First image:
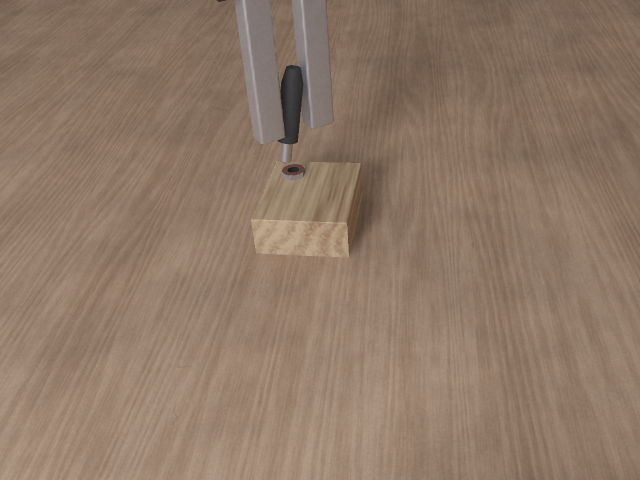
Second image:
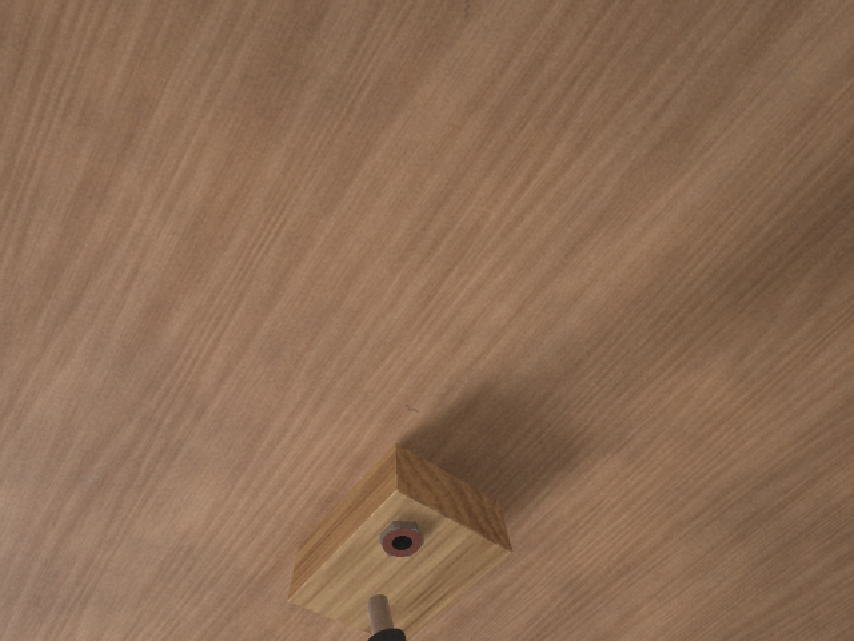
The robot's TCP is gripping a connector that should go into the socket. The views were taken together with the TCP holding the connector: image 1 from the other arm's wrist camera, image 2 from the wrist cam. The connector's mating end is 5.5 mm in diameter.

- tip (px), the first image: (285, 161)
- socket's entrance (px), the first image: (293, 169)
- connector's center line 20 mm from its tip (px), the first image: (288, 121)
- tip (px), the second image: (377, 599)
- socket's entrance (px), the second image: (402, 542)
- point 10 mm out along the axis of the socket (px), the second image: (403, 576)
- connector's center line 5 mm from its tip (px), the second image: (380, 617)
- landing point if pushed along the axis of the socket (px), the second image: (377, 563)
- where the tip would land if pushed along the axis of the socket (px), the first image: (287, 180)
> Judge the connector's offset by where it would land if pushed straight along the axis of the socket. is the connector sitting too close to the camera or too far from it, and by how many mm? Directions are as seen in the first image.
too close to the camera, 9.9 mm
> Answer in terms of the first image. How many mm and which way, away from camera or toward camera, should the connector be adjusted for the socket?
9.9 mm away from the camera.
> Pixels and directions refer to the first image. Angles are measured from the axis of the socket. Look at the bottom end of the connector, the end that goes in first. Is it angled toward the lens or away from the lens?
toward
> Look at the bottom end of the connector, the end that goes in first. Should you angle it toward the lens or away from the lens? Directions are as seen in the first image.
away
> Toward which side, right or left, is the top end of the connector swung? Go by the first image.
right
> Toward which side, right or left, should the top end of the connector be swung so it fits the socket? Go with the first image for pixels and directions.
left
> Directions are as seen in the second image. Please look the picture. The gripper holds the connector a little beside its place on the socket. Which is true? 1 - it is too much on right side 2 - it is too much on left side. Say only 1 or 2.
2
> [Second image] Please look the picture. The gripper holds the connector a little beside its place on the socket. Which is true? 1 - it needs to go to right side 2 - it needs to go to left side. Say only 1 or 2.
1
